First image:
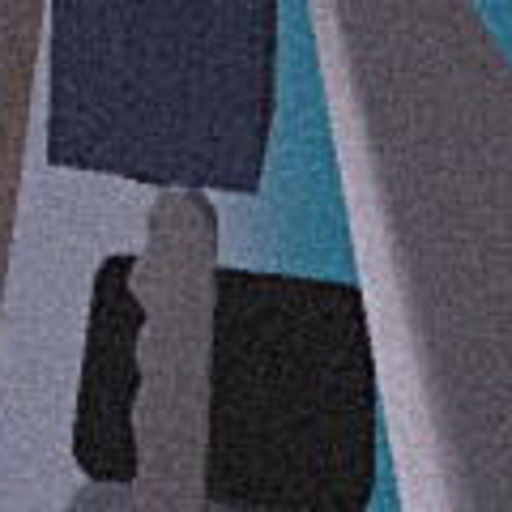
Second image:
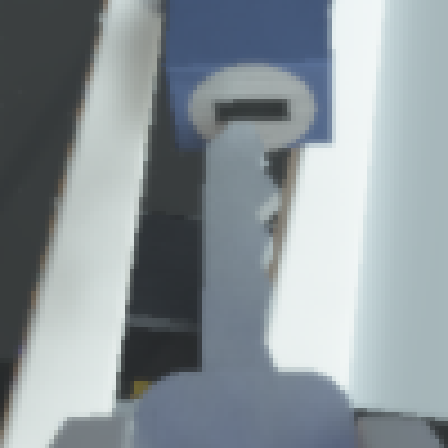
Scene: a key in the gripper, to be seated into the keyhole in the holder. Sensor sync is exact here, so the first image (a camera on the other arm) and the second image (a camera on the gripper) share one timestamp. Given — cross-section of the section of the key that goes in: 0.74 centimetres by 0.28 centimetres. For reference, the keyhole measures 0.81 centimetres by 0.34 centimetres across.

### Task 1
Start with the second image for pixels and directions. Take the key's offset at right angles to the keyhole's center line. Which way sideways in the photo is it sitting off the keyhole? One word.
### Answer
left
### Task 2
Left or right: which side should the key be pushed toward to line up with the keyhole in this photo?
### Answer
right
